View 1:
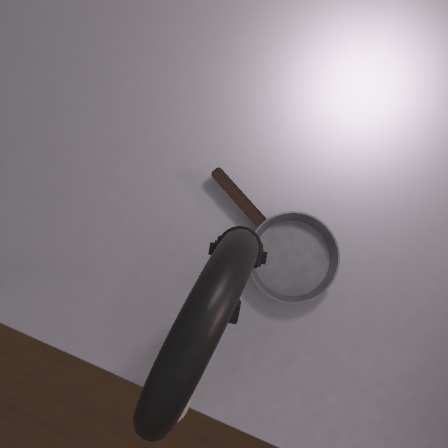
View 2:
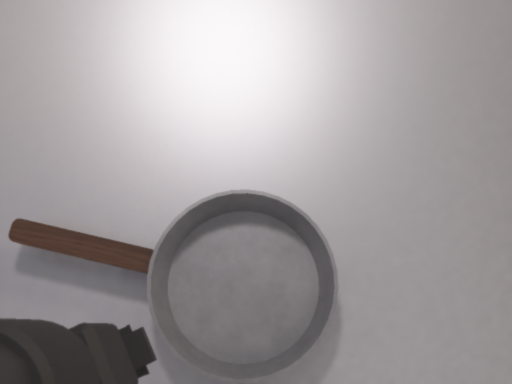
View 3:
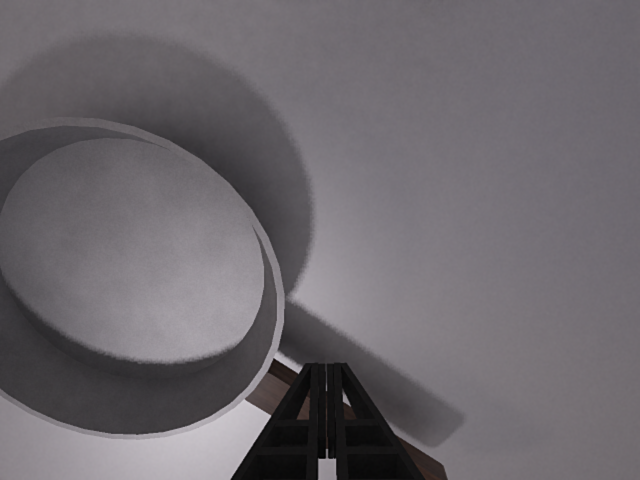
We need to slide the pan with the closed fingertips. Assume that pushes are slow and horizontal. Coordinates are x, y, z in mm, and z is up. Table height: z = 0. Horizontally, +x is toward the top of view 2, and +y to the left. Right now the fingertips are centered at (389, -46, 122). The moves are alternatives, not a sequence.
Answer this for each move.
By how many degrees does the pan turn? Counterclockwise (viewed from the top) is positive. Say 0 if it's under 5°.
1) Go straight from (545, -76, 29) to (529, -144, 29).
-20
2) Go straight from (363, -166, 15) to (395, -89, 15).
-29
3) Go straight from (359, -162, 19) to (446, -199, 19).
31
